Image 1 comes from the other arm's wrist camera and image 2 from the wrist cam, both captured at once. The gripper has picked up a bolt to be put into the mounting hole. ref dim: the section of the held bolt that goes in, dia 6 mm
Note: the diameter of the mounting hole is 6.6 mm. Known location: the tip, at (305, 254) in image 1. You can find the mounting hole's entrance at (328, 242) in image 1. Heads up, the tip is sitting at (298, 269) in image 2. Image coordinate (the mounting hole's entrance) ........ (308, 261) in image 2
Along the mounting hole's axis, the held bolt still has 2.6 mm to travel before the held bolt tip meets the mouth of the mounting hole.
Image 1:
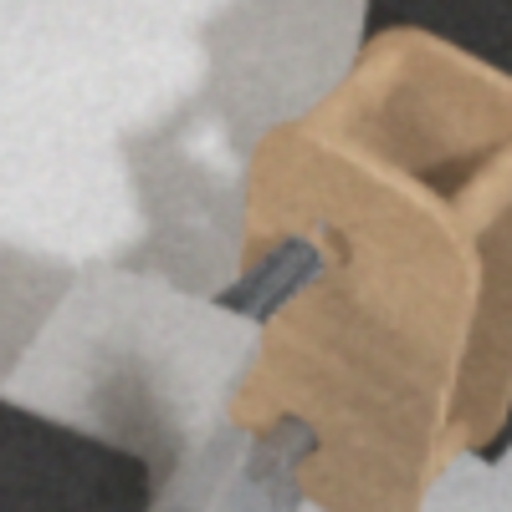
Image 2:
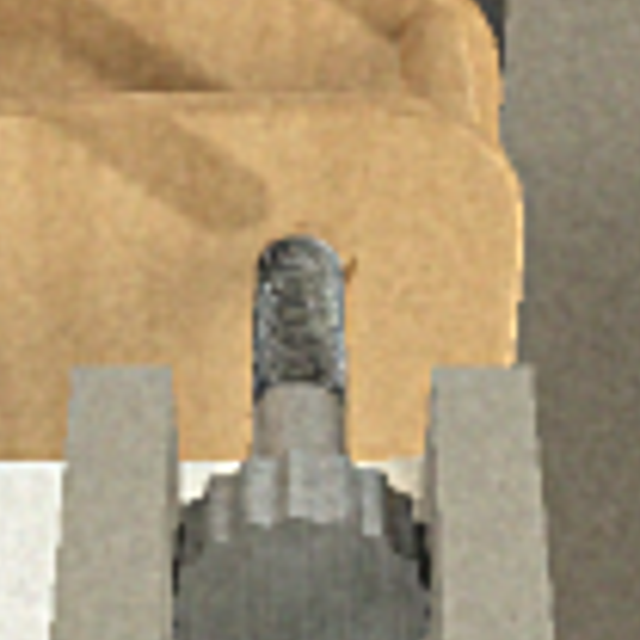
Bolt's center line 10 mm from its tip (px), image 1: (249, 302)
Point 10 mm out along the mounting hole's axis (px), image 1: (275, 293)
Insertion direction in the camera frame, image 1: [0.63, -0.65, 0.42]
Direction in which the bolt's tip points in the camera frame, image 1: [0.66, -0.63, 0.41]
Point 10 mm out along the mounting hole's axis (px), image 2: (308, 352)
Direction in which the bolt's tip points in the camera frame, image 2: [0.00, -0.63, 0.78]
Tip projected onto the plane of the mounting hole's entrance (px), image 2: (298, 246)
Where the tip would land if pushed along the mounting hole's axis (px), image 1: (319, 241)

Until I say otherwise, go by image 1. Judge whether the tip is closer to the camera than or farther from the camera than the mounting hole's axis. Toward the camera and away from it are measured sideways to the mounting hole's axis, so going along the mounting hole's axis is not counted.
Farther

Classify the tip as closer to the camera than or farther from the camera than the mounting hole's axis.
Farther
